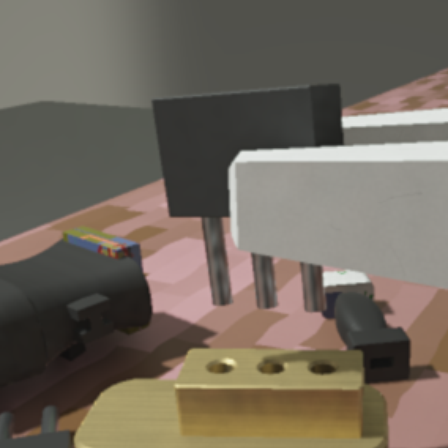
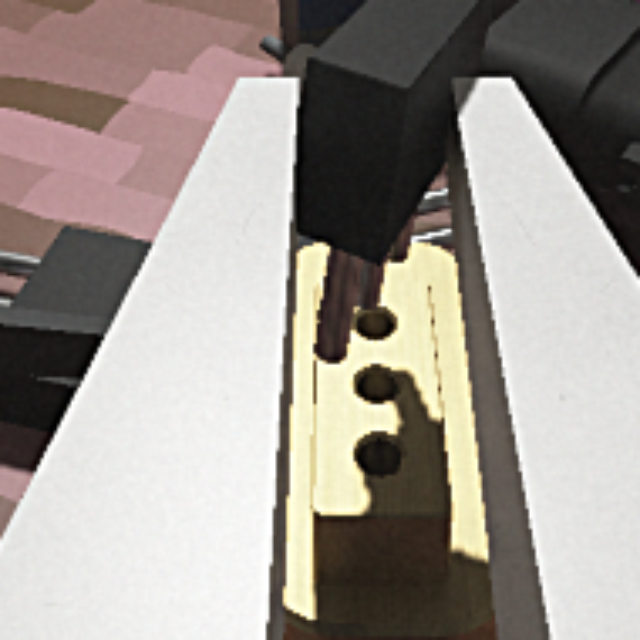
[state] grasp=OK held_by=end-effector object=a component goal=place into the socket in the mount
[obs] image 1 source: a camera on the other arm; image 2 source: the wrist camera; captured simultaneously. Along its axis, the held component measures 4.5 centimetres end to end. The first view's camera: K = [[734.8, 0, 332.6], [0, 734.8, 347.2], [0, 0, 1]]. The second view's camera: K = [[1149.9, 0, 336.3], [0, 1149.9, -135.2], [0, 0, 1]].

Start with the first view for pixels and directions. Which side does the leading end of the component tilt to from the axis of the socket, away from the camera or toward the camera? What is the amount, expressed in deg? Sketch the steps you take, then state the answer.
If it were straight, the component would be seen about 66° from end-on
It's seen about 74° from end-on
Its top leans 74 - 66 = 8° away from the camera, so its leading end points toward the camera
So: 8 degrees toward
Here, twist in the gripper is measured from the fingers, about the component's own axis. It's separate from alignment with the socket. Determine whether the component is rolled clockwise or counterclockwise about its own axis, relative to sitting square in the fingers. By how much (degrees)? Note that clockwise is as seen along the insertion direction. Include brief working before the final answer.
Across its leading end, its midline runs from [215, 302] to [324, 310]
Square in the fingers, that would run from [205, 310] to [330, 302]
So it's rolled about 23° clockwise
So: 23 degrees clockwise
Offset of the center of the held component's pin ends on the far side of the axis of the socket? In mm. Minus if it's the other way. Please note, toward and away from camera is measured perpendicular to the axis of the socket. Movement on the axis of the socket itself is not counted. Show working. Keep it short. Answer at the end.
The first view: leading end at [267, 306], socket at [272, 366]
The second view: leading end at [364, 298], socket at [377, 383]
Let g be the gap along the axis, d the offset away from the first view's camera, and s the offset to the right in the first view
s ≈ -0.3 mm
In the first view it looks 13.5 mm out along the axis: 0.88 g + 0.47 d = 13.5
In the second view it looks -2.1 mm across the axis (right is positive): 0.98 d + 0.18 s = -2.1
Solving: g = 16.5 mm, d = -2.1 mm
So: -2.1
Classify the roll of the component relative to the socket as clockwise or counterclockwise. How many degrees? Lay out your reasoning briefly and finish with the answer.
Across its leading end, its midline runs from [215, 302] to [324, 310]
Matched to the socket, that would run from [205, 310] to [330, 302]
So it's rolled about 24° clockwise
So: 24 degrees clockwise
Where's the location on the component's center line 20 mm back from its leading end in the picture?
[257, 216]
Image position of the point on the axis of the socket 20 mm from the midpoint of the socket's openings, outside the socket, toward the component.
[268, 287]
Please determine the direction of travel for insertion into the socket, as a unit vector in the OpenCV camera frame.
[0.01, 0.89, 0.45]
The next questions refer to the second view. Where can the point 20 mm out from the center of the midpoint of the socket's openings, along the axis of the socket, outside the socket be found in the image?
[379, 279]
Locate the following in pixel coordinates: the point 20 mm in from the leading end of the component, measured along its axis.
[383, 180]
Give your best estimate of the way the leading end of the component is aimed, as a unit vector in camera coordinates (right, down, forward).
[-0.13, 0.94, 0.32]
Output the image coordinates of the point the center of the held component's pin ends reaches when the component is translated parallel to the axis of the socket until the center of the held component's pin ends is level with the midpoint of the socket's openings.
[363, 383]
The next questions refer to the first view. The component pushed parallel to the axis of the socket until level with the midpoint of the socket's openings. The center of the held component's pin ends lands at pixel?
[270, 370]
